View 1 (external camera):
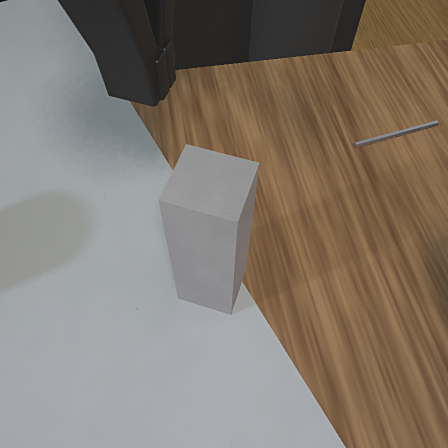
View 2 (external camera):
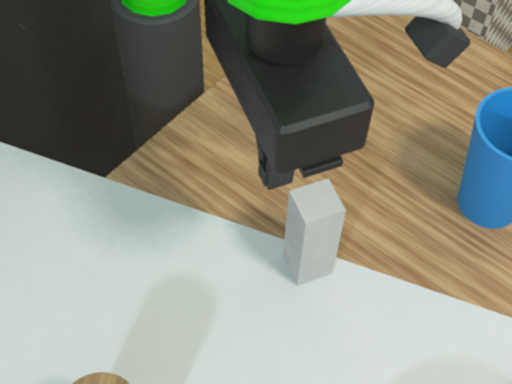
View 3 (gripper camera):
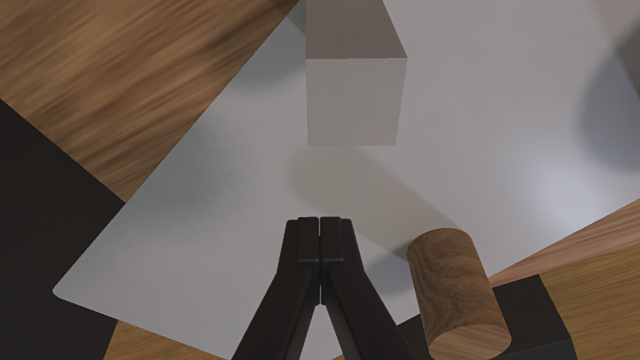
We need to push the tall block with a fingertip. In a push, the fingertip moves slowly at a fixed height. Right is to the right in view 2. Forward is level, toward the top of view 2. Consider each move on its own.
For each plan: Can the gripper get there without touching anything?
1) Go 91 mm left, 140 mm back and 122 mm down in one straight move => No.
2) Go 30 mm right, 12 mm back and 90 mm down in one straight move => No.
